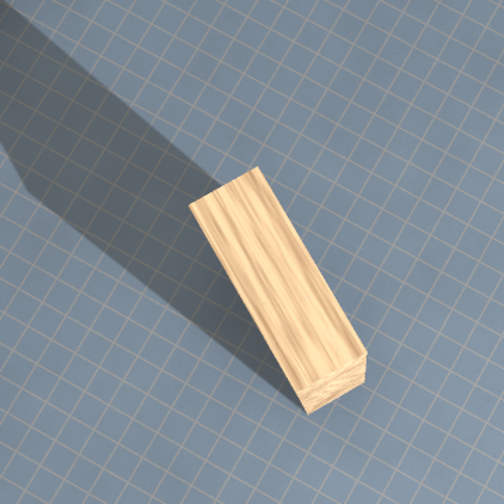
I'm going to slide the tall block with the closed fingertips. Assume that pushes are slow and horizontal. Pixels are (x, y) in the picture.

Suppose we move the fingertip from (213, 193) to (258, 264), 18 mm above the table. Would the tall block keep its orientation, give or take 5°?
Yes
